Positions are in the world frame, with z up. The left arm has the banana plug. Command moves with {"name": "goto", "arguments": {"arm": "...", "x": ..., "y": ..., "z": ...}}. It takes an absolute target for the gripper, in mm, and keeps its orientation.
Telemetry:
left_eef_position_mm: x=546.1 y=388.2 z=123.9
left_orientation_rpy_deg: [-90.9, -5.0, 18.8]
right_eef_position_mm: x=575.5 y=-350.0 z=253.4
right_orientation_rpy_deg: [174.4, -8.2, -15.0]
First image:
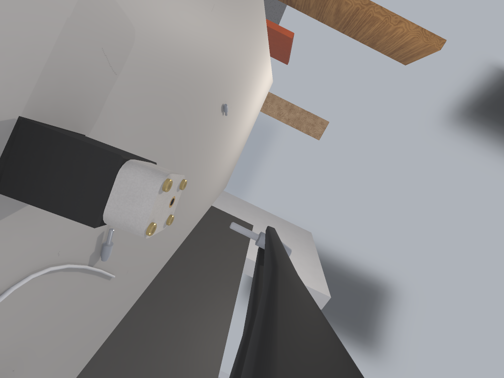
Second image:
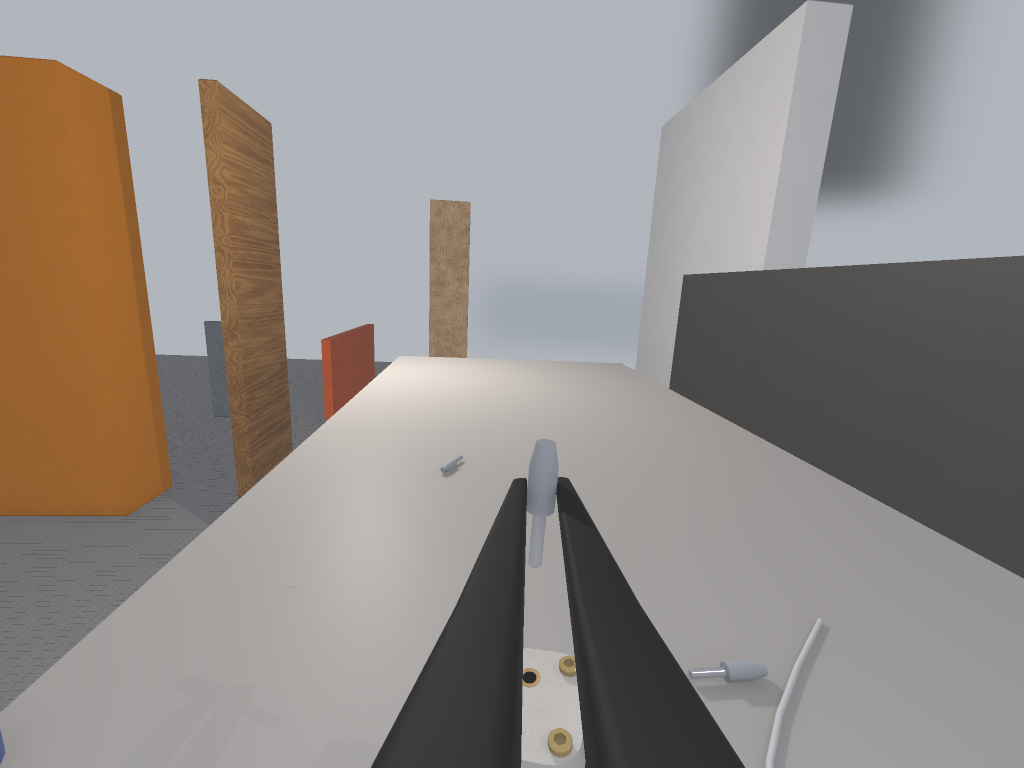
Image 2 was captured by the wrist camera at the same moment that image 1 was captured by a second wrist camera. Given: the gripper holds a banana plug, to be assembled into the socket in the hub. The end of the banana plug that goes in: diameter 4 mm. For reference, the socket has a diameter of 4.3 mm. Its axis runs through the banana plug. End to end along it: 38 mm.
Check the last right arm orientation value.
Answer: [174.4, -8.2, -15.0]
